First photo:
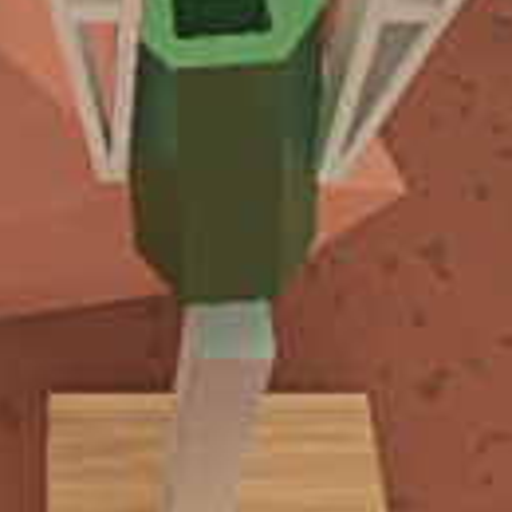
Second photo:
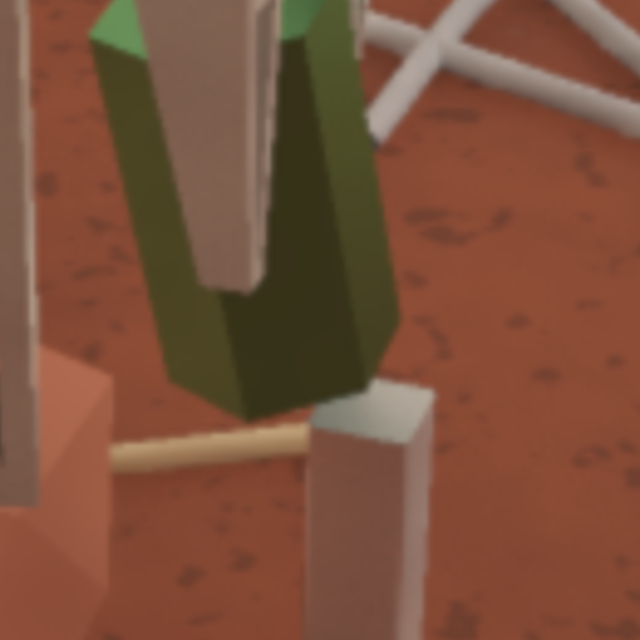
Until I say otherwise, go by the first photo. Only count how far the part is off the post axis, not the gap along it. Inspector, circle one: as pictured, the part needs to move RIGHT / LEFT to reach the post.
Right
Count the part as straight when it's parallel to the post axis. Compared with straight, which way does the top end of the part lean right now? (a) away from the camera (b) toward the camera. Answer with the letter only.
a
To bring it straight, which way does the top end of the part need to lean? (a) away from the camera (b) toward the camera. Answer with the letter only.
b
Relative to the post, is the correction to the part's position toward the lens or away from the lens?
Toward the lens
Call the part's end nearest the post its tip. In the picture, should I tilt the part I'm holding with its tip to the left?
Yes
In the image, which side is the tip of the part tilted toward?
Right
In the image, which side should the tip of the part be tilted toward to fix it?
Left
